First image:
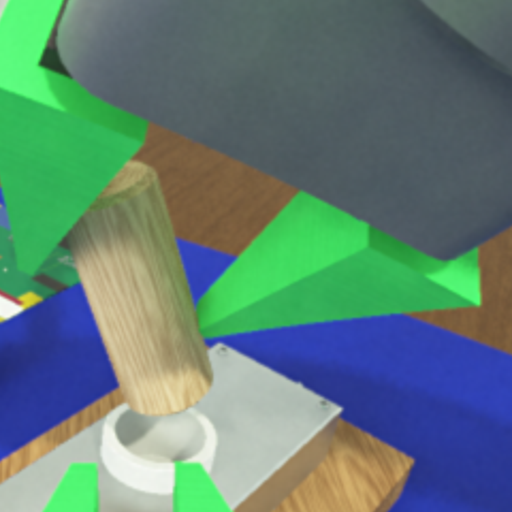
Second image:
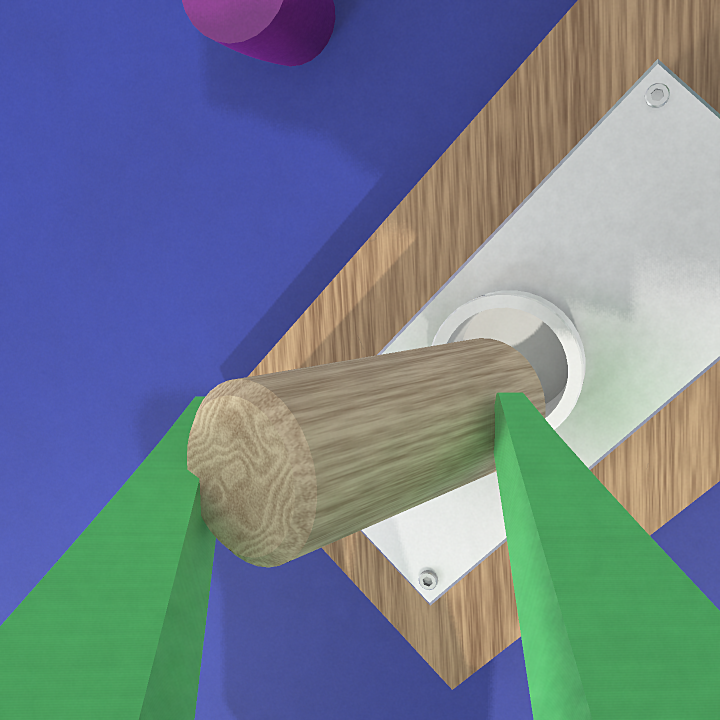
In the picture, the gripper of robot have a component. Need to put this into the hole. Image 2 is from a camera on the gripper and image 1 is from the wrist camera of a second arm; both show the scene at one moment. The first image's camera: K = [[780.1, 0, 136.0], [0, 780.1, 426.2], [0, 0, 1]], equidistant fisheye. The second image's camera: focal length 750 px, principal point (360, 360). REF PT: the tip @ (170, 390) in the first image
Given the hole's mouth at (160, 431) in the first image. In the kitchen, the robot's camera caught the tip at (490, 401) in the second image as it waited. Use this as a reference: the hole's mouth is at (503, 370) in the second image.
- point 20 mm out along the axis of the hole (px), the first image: (168, 379)
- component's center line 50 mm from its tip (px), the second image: (323, 451)
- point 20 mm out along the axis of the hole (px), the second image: (488, 386)
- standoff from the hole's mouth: 18.8 mm
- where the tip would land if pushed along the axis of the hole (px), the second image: (504, 384)
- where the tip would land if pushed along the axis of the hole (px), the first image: (162, 439)

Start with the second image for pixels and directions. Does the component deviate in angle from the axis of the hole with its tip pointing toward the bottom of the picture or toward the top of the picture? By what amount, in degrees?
down, 1 deg

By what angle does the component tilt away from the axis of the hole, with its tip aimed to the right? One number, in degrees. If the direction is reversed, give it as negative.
+21

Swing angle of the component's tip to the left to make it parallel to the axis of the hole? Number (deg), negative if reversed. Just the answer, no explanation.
+21

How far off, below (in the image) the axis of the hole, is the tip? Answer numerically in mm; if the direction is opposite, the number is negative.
+3.4
